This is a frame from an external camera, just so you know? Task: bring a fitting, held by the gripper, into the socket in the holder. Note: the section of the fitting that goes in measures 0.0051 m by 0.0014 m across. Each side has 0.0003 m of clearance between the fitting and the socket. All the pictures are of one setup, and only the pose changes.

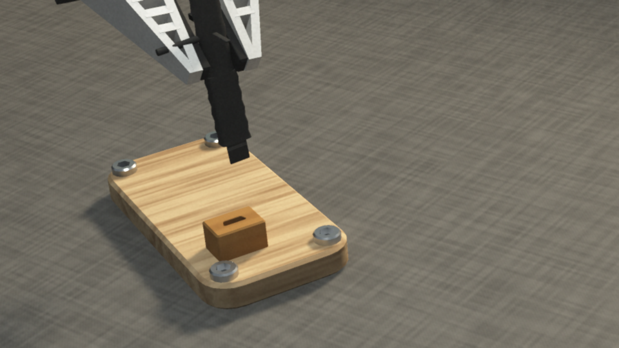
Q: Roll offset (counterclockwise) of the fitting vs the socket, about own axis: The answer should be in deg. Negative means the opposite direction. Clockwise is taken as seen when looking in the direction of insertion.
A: 0
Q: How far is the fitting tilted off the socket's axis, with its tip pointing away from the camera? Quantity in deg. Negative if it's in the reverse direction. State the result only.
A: -3
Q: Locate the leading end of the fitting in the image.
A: [239, 160]
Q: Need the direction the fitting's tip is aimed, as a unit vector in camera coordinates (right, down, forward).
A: [0.18, 0.89, 0.43]

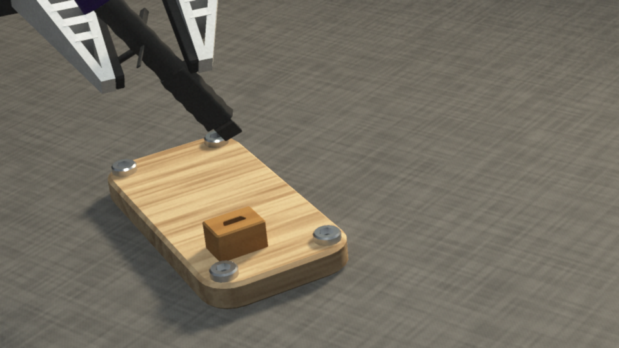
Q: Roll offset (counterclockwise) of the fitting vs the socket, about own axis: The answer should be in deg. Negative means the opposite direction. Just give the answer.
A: -33
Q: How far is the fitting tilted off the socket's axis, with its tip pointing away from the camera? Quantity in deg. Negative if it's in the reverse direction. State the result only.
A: 6
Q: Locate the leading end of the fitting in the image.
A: [234, 134]
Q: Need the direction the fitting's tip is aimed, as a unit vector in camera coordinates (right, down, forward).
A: [0.60, 0.63, 0.50]

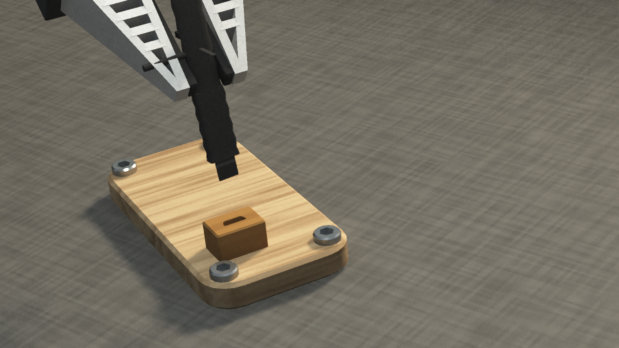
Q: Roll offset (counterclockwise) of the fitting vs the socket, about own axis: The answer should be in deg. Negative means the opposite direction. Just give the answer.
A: 1
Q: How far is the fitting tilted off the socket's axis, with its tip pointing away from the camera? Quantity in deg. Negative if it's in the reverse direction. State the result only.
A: -6
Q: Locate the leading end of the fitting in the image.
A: [228, 177]
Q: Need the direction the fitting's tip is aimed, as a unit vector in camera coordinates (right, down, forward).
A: [0.19, 0.90, 0.38]

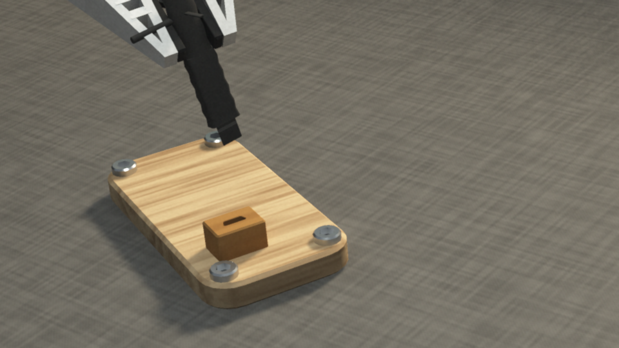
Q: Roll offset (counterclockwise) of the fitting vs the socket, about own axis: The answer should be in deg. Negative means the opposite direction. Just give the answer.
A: 5
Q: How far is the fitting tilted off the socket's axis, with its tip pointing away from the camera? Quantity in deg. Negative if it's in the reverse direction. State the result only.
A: -6
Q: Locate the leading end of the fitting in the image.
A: [231, 140]
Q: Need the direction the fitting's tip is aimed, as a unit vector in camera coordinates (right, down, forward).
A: [0.32, 0.87, 0.38]

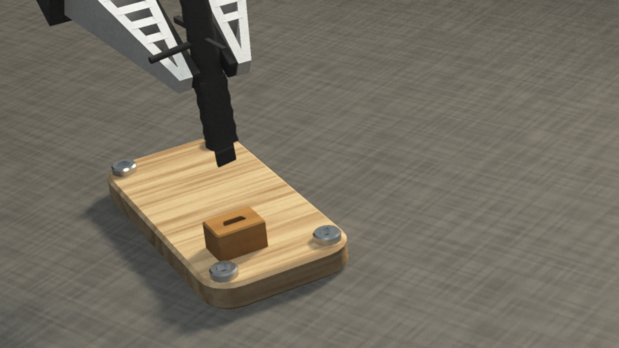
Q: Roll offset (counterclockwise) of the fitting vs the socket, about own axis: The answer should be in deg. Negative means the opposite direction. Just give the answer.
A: 7
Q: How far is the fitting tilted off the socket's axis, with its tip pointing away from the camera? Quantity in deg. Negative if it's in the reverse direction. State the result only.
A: 1
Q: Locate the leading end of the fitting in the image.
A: [226, 162]
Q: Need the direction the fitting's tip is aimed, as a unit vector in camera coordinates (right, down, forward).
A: [0.14, 0.86, 0.49]

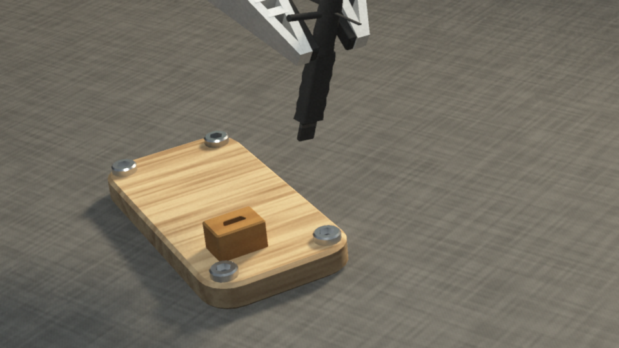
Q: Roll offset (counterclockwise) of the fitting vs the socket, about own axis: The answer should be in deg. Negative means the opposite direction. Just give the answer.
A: 18
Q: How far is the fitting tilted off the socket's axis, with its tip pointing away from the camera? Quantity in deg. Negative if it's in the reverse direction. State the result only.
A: -4
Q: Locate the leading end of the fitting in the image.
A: [304, 139]
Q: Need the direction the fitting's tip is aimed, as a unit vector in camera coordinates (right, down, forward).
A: [-0.18, 0.91, 0.38]

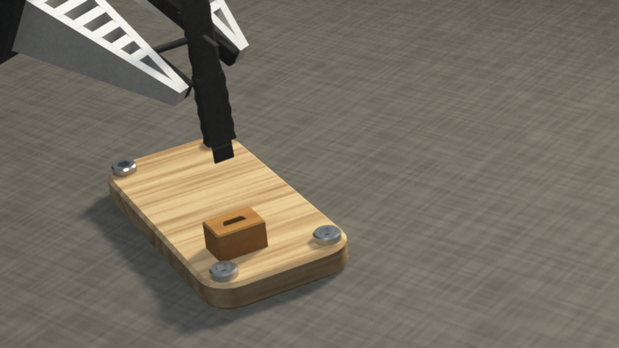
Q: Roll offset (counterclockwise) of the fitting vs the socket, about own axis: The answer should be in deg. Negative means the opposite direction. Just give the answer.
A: -1
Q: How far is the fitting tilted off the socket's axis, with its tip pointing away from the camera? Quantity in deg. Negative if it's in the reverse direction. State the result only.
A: 1
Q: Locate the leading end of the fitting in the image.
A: [223, 159]
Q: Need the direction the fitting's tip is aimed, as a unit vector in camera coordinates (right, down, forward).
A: [0.13, 0.86, 0.49]

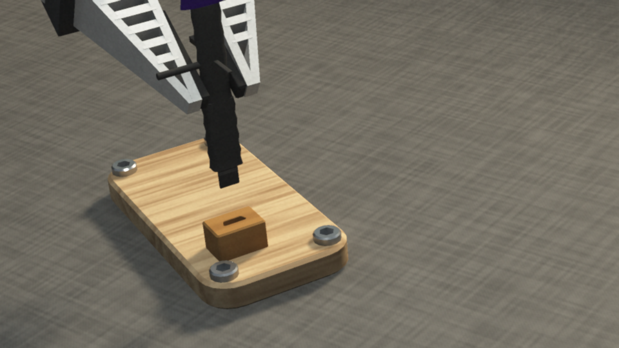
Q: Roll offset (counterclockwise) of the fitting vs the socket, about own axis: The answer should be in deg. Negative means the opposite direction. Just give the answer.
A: 0
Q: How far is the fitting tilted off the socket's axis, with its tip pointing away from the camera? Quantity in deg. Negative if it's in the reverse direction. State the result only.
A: 0
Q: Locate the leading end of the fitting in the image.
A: [228, 184]
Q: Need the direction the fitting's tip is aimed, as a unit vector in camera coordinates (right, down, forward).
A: [0.09, 0.88, 0.47]
